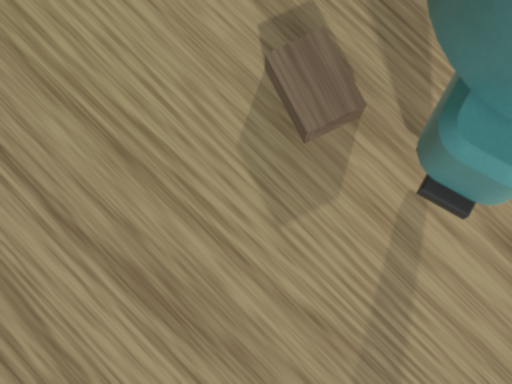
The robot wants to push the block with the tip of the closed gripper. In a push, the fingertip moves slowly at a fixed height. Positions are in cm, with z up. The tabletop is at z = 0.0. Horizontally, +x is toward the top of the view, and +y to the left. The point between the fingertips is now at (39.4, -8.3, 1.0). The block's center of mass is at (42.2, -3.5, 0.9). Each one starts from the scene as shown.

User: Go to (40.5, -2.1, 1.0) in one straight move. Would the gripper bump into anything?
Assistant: Yes

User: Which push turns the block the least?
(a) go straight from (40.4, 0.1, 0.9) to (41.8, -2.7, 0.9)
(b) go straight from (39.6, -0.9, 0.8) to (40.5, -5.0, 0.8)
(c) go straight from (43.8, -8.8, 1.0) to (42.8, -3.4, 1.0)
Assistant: (a)

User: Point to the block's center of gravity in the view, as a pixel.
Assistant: (313, 86)

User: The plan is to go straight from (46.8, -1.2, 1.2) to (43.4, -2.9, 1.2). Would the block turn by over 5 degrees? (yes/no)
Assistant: no

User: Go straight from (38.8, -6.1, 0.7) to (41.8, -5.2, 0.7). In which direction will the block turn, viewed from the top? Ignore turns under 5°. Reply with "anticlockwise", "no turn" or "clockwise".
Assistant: anticlockwise

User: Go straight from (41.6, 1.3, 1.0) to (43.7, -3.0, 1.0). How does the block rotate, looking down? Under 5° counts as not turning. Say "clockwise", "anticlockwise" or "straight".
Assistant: clockwise

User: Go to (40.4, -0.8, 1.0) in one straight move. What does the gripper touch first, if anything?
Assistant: The block

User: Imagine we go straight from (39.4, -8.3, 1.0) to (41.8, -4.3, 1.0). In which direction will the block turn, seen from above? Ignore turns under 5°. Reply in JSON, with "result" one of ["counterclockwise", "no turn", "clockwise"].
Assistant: {"result": "no turn"}

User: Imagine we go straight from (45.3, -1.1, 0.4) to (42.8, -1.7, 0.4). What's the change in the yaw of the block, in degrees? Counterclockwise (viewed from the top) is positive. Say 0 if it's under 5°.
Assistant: 25

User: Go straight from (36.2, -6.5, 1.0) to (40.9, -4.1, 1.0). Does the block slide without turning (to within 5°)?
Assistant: Yes.

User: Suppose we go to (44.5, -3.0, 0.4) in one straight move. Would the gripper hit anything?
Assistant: Yes
